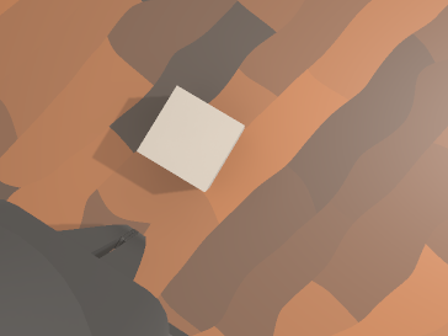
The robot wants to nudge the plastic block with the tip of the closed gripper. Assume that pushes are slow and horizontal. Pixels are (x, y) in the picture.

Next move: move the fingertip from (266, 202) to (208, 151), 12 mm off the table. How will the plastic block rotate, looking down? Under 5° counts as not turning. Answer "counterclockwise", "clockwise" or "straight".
straight
